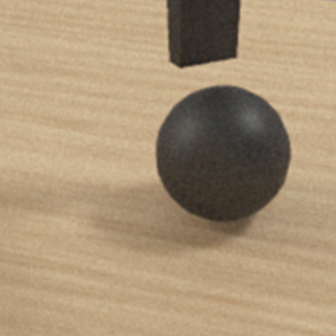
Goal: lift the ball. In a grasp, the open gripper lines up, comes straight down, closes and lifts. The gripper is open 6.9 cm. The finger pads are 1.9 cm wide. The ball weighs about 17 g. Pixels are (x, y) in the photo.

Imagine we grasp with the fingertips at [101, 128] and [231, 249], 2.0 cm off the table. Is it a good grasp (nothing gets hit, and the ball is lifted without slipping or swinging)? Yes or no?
No
